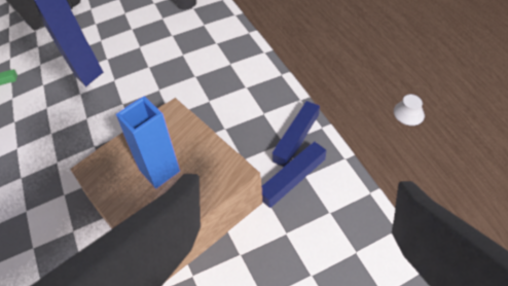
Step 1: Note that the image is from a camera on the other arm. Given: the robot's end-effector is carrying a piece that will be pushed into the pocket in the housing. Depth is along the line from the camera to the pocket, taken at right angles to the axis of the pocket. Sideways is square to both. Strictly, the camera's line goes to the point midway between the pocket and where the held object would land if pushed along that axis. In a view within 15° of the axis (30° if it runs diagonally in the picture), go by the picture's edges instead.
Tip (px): (89,75)
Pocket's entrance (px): (138,113)
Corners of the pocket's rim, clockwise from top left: (121,113), (142,99), (156,113), (134,128)
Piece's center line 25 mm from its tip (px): (76,51)
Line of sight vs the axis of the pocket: 45.0°
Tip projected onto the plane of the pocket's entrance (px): (106,115)
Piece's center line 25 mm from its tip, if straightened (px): (79,48)

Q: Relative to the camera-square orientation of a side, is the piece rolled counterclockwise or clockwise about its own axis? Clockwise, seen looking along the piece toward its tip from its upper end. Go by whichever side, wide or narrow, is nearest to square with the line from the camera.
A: Counterclockwise

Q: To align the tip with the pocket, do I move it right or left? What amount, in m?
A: 0.024 m right

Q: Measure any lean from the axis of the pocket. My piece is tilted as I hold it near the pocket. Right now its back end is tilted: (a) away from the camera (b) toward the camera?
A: b

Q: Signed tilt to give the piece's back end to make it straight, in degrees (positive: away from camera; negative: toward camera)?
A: +4.6°

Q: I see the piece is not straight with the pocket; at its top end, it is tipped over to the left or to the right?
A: It is tipped to the left.

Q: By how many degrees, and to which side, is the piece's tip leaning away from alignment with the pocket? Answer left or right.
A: 5.9 degrees, right
